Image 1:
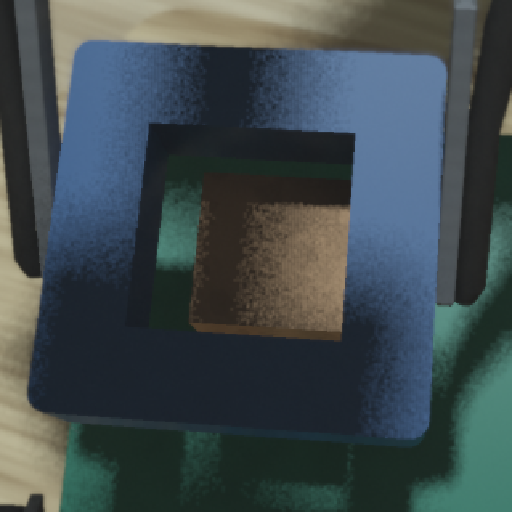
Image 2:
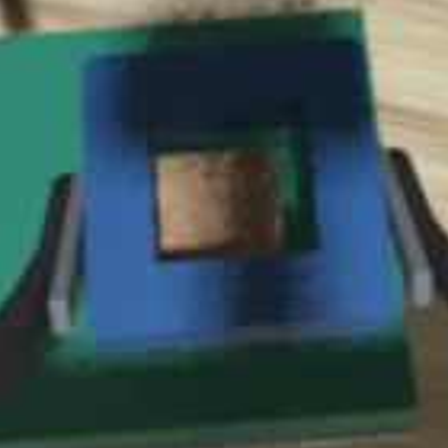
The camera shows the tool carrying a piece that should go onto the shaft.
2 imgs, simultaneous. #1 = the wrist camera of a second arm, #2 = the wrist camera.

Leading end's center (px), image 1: [254, 253]
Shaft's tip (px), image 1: [273, 250]
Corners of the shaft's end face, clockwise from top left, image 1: [204, 172], [355, 180], [345, 332], [188, 322]
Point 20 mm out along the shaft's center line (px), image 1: [251, 197]
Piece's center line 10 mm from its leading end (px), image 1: [242, 229]
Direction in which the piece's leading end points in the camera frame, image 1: [0.07, 0.26, 0.96]
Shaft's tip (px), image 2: [219, 208]
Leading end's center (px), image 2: [233, 203]
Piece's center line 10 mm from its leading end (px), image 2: [231, 179]
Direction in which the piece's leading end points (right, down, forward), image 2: [0.03, 0.40, 0.91]
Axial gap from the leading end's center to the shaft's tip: 0 mm
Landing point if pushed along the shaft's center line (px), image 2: [233, 204]
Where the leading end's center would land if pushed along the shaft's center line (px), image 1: [254, 253]

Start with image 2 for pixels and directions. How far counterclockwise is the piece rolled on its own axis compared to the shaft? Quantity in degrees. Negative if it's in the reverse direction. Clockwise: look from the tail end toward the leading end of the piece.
0

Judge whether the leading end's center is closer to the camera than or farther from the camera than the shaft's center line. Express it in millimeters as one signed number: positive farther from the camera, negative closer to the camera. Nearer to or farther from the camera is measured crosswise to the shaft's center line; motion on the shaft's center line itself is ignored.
0

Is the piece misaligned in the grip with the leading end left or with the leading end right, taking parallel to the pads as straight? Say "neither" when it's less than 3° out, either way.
neither

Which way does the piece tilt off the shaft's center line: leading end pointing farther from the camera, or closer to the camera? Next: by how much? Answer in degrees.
0°

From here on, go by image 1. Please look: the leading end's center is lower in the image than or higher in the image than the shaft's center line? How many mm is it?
0 mm
